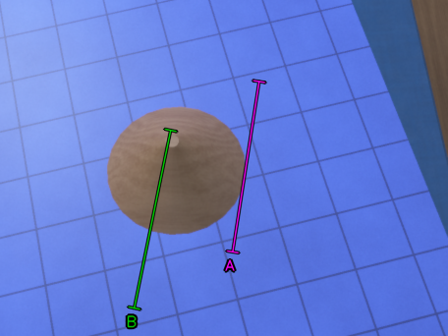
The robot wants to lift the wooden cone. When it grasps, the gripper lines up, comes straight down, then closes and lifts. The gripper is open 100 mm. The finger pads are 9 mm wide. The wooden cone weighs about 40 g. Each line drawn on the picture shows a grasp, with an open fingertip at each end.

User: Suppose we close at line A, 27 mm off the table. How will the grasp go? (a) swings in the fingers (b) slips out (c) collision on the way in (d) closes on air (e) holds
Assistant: d
